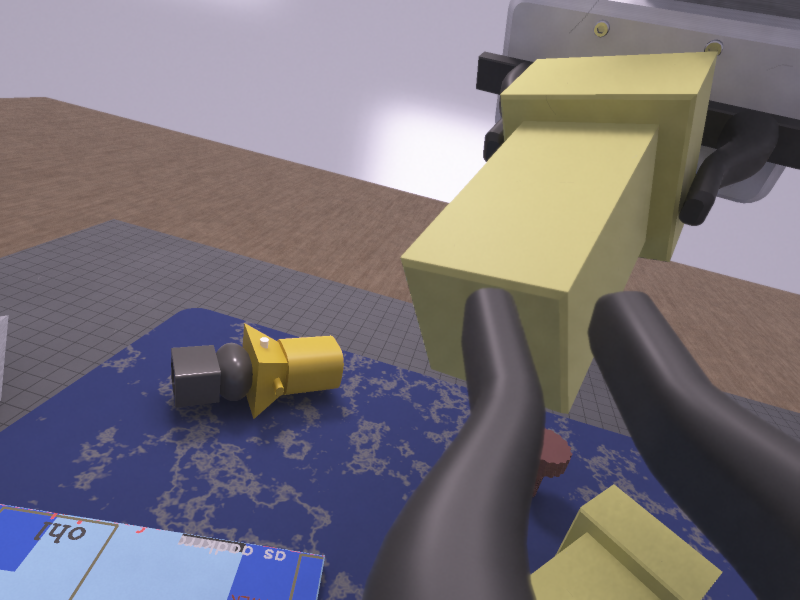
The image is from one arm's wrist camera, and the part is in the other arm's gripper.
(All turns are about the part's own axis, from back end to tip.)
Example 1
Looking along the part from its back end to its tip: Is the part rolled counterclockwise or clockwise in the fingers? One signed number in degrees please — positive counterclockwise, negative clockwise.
-13

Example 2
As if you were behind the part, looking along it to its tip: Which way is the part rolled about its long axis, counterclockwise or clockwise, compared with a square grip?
clockwise
